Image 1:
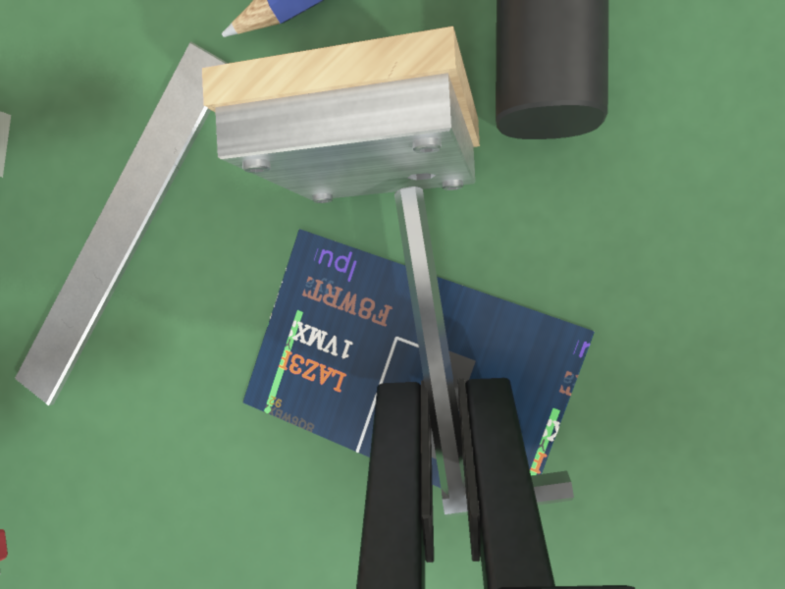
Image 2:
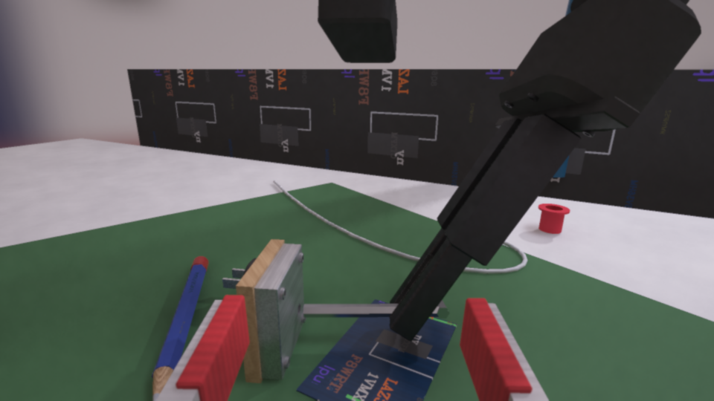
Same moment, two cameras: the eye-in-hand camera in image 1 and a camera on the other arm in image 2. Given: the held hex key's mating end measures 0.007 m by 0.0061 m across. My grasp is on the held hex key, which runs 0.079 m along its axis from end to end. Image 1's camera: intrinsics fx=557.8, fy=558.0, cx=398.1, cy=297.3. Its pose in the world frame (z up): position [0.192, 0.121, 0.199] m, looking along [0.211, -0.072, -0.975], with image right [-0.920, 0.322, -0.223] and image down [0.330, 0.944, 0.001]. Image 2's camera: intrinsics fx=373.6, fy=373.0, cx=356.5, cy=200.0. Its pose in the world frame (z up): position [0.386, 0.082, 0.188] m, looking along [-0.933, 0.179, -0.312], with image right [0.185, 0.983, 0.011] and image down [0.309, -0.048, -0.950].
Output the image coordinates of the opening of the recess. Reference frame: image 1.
(421, 176)

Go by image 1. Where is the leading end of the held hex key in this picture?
(408, 189)

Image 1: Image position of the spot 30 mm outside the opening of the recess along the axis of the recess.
(428, 298)

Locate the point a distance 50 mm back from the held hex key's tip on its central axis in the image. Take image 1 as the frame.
(440, 394)

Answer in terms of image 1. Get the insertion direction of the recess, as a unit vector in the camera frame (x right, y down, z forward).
[-0.06, -1.00, 0.01]

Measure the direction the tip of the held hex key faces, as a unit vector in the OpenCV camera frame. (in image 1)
[-0.16, -0.99, 0.04]

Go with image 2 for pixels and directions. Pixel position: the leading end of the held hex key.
(303, 310)

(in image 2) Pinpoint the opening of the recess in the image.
(299, 309)

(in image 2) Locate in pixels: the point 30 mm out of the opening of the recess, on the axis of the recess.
(352, 313)

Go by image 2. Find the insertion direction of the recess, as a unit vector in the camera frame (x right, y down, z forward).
[-1.00, -0.04, 0.09]

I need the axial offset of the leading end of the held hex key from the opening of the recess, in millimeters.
3.3 mm

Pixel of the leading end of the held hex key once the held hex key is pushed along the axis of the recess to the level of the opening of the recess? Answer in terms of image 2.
(297, 310)

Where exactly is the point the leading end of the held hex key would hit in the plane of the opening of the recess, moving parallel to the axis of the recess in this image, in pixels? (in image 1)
(407, 176)

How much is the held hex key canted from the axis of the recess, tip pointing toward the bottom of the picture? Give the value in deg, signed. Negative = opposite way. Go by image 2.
3.8

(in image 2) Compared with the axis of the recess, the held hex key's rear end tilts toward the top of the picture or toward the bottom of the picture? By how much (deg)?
Up, 3.8 degrees

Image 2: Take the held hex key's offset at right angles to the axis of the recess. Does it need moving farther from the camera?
Yes.

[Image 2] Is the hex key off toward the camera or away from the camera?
toward the camera

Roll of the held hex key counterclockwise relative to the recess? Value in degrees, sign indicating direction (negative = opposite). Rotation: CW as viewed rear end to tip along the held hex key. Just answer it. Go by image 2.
-8.8

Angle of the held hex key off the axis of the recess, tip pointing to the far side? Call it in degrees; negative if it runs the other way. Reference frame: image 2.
-4.7

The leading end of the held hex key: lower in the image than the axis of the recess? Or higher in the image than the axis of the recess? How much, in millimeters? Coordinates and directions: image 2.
Lower, 0.4 mm

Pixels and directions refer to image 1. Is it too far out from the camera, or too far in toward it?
Too far in toward the camera, 1.1 mm.

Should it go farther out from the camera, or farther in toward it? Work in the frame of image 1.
Farther out from the camera, 1.1 mm.

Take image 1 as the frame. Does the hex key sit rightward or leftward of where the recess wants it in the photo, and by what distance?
Leftward, 3.4 mm

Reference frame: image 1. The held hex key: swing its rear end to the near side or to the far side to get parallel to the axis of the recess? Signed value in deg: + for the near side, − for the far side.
-1.5
